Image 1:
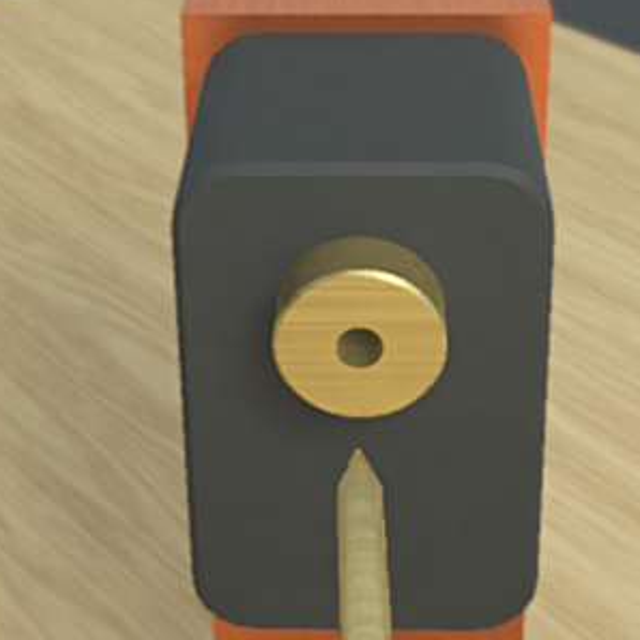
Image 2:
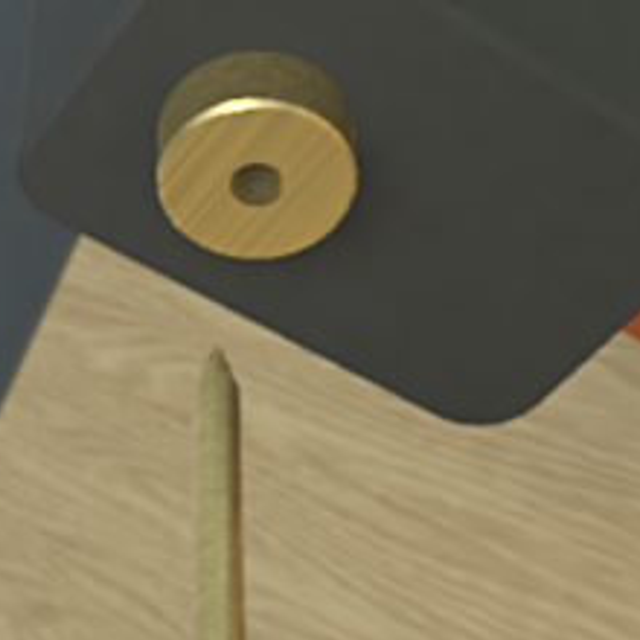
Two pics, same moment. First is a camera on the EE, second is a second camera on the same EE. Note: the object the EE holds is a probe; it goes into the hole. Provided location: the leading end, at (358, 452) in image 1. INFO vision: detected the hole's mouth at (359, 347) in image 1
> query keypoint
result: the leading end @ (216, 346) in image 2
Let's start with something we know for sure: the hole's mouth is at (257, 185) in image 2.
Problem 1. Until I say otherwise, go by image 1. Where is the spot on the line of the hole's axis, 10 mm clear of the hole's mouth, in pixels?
(358, 408)
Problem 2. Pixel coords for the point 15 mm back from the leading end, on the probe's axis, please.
(363, 569)
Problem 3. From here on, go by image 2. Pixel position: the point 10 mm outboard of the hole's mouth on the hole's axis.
(258, 264)
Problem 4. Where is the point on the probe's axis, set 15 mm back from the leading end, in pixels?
(217, 482)
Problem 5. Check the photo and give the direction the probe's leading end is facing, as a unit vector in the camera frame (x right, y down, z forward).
[-0.01, -0.75, 0.66]
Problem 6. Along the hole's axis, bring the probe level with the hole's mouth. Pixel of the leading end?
(216, 161)
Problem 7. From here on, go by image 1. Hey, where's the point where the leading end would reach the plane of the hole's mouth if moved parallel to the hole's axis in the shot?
(361, 310)
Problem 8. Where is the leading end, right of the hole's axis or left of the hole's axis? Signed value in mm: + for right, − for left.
0
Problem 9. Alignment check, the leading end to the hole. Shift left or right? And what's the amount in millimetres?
0 mm
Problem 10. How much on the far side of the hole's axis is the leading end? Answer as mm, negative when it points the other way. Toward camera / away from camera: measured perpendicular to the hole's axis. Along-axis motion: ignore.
-4
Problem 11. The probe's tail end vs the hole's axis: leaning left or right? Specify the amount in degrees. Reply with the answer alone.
2° right
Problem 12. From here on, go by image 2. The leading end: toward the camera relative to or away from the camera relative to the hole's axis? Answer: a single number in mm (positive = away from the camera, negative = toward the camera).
-3
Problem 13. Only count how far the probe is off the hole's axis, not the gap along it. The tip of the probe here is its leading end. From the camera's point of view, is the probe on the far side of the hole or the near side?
The near side
